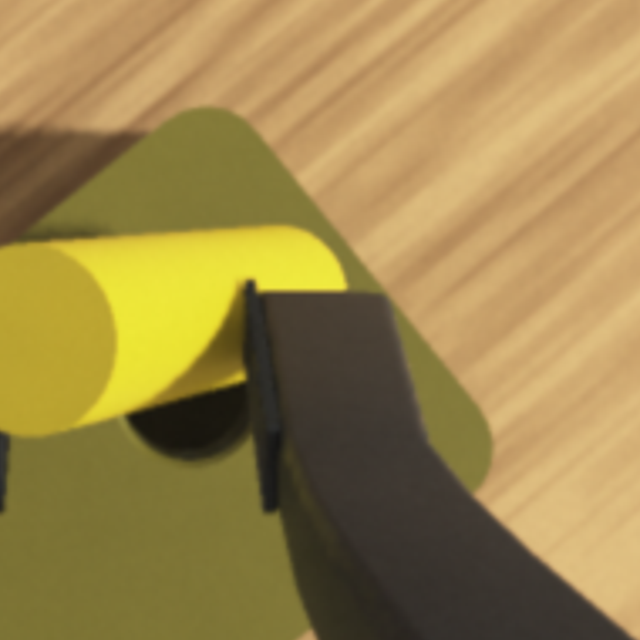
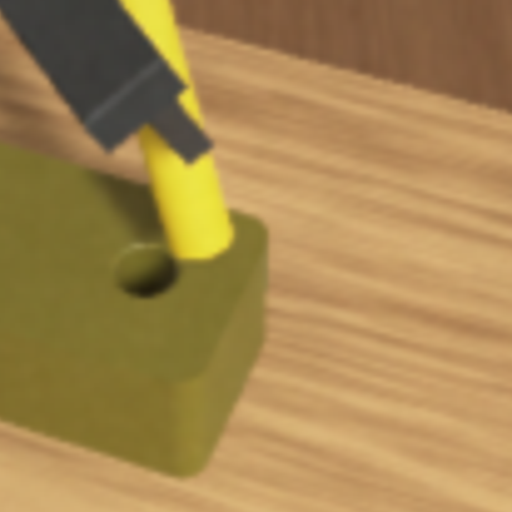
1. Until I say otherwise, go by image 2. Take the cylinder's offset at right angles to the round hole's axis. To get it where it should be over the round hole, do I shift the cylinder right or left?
left
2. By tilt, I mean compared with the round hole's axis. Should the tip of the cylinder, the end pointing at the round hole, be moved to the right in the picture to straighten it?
No
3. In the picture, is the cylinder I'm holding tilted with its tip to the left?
No
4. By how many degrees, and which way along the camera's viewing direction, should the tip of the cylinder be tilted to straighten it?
17° away from the camera
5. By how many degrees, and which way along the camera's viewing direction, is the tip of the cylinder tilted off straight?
17° toward the camera
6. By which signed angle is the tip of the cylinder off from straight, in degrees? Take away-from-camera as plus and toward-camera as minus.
-17°
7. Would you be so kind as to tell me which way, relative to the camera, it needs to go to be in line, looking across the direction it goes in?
Away from the camera
